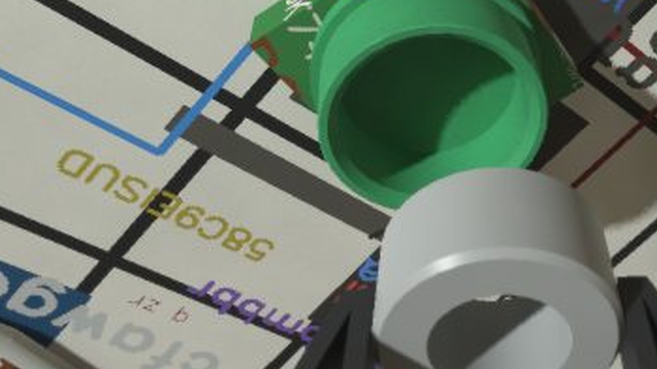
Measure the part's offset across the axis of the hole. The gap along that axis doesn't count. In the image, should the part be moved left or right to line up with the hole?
Left
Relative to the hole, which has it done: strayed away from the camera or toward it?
away
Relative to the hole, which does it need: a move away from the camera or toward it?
toward
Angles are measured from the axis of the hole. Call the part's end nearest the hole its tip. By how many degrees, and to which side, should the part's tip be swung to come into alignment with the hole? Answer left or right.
6.5 degrees, left
